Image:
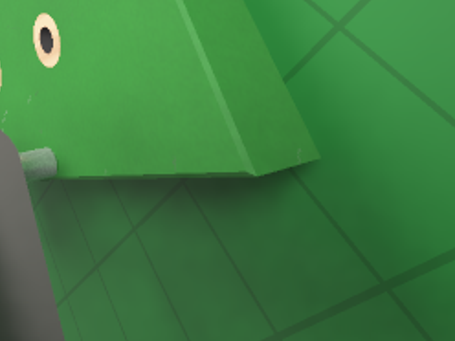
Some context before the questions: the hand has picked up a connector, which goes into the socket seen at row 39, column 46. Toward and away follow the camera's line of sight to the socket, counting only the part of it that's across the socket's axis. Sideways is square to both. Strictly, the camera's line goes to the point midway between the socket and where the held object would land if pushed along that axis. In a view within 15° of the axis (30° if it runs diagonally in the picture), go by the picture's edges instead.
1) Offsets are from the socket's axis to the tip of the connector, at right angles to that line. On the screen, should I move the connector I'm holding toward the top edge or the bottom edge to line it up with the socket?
top
